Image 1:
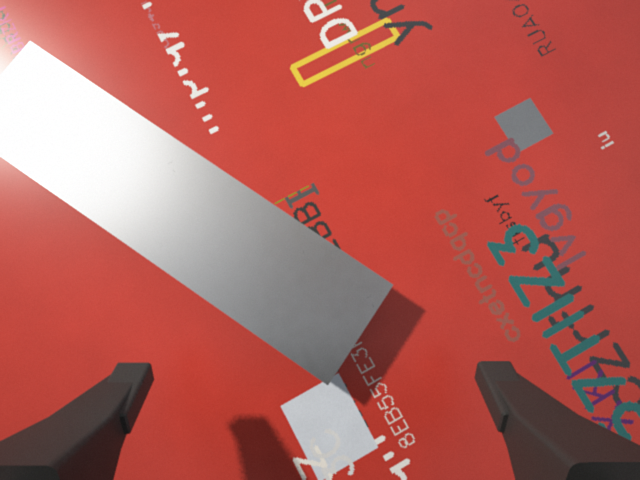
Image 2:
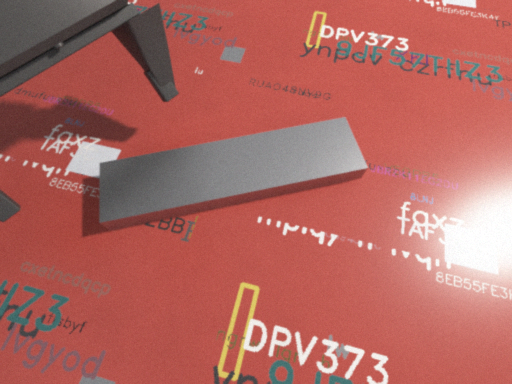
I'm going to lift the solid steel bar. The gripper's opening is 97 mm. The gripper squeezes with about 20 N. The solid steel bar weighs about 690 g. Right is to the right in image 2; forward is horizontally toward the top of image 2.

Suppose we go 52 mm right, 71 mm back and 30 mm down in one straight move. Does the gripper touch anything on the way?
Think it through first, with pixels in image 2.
Path of the gripper's tip: [99, 150] to [188, 286]
Height above the table: 30 mm to 0 mm
After 46 mm, a finger hits the solid steel bar at [204, 161].
Answer: Yes.
